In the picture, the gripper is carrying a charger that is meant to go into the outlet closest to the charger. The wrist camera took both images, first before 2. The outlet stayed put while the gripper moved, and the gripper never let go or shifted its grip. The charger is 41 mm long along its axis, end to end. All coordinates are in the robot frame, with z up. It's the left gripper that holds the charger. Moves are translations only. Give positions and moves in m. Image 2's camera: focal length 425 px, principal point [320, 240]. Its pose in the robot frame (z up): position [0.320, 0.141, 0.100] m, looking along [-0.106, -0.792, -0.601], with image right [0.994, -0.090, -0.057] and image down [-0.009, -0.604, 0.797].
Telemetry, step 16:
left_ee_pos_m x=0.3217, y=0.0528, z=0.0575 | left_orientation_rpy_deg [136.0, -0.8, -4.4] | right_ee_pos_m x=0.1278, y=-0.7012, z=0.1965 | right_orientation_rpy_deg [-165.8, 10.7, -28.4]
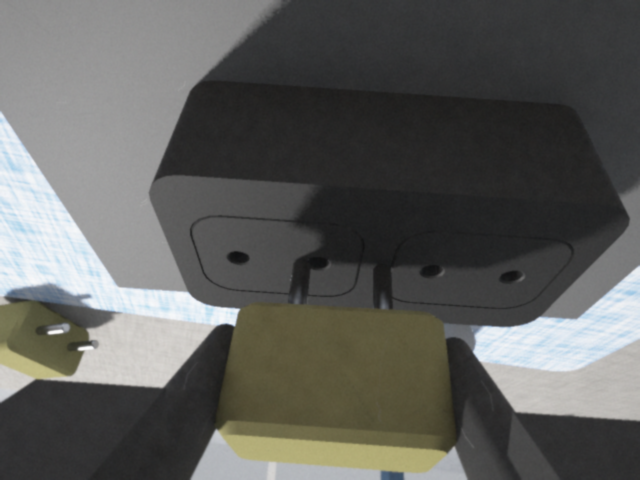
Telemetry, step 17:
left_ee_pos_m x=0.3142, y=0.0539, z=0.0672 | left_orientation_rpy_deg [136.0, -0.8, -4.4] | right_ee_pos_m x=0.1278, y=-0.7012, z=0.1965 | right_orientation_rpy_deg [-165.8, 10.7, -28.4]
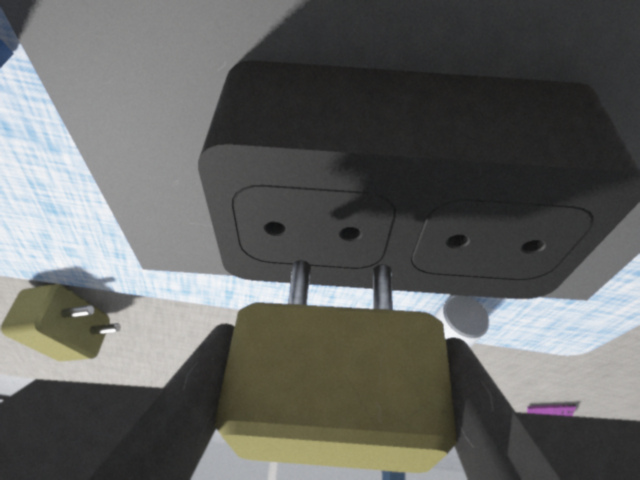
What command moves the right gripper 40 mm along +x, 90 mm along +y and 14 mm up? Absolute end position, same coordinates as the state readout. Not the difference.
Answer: x=0.1678, y=-0.6112, z=0.2105
